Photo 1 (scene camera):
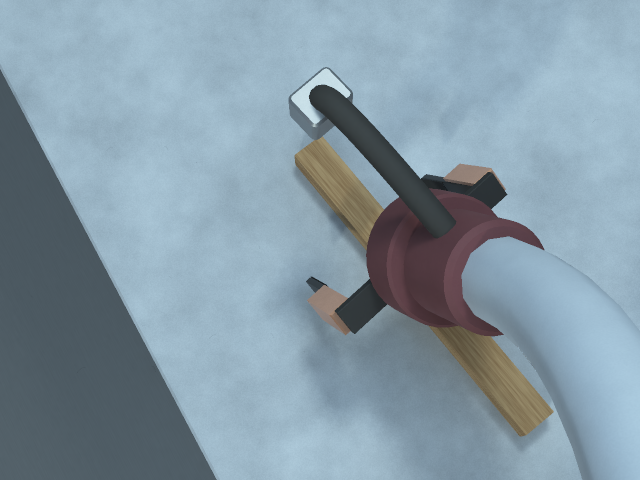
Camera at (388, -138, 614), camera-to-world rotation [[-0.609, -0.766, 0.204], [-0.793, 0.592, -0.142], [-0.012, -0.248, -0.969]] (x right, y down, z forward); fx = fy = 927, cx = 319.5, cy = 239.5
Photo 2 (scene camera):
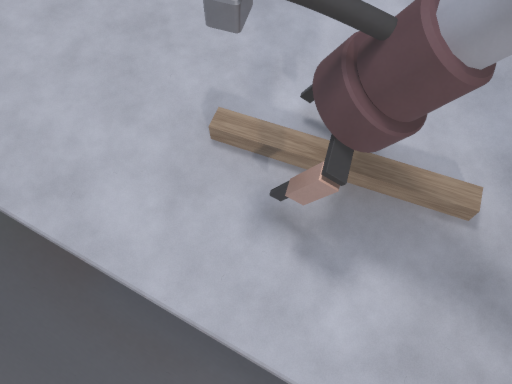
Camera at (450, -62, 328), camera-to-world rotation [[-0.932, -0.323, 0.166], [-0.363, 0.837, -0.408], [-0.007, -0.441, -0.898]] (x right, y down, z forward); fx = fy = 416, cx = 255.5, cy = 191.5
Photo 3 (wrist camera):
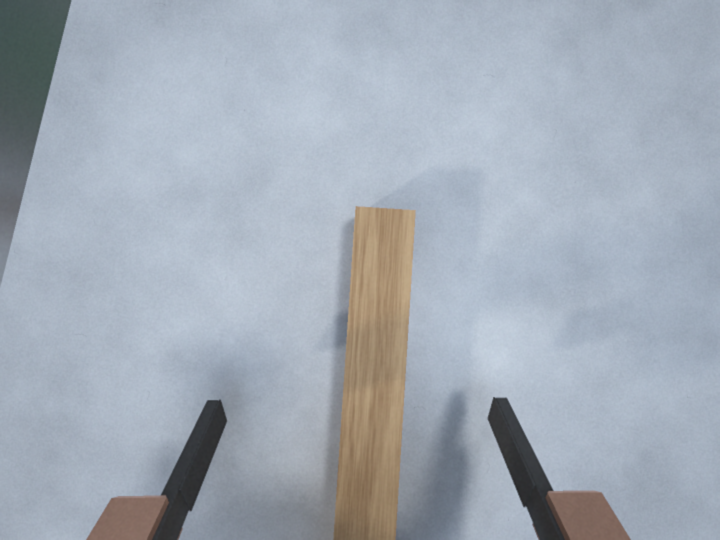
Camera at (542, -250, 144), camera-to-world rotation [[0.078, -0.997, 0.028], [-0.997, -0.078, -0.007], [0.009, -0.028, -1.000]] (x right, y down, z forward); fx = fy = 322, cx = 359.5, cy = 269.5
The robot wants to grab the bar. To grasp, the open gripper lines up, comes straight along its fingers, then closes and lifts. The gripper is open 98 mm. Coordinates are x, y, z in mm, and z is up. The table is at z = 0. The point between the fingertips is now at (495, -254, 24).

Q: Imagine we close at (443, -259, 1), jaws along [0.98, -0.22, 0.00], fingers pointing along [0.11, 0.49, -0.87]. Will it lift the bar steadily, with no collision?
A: No
